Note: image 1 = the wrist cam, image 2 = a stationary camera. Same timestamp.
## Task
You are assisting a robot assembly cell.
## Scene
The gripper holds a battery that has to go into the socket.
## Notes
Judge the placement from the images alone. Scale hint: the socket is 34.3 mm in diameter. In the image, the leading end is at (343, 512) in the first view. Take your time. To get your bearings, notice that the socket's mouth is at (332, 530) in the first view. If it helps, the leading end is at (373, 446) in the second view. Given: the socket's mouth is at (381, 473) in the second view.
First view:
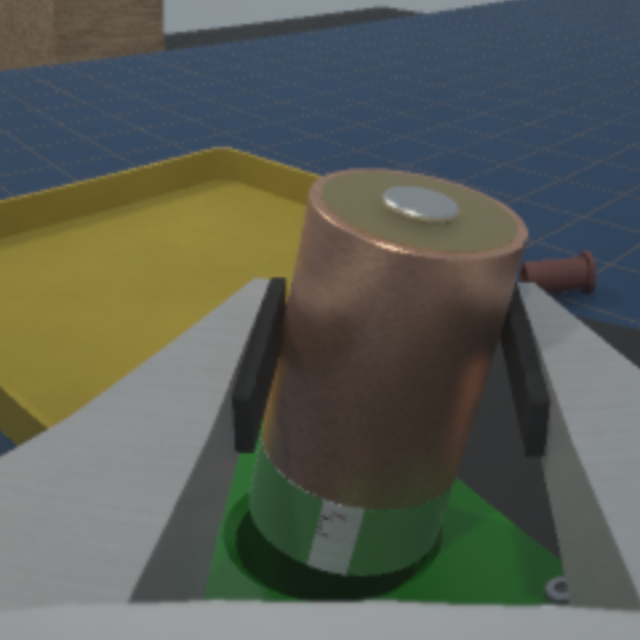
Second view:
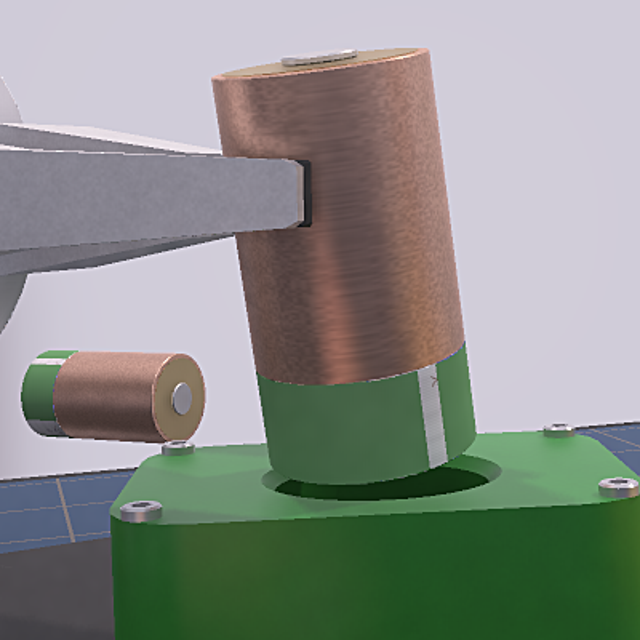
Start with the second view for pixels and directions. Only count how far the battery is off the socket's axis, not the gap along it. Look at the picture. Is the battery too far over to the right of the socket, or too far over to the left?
left
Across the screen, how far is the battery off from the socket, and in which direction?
1.2 mm to the left
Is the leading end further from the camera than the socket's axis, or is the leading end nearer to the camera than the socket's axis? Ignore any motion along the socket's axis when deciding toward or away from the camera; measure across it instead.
Nearer
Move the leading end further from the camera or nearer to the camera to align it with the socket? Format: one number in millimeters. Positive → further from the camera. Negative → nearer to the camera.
1.6
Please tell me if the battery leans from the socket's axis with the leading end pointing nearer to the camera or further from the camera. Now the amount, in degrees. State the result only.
Further, 9.3°
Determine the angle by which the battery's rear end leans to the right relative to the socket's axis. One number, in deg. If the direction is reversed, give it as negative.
-5.5
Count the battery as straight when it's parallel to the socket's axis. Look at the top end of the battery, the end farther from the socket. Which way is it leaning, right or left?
Left
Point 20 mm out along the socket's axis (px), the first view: (331, 445)
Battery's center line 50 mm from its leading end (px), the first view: (404, 272)
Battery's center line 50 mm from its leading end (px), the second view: (330, 133)
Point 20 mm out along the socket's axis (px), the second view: (377, 348)
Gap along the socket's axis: 4.7 mm
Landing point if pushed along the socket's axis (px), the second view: (374, 475)
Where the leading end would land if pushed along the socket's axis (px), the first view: (344, 531)
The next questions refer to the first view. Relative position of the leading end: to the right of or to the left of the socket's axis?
Right
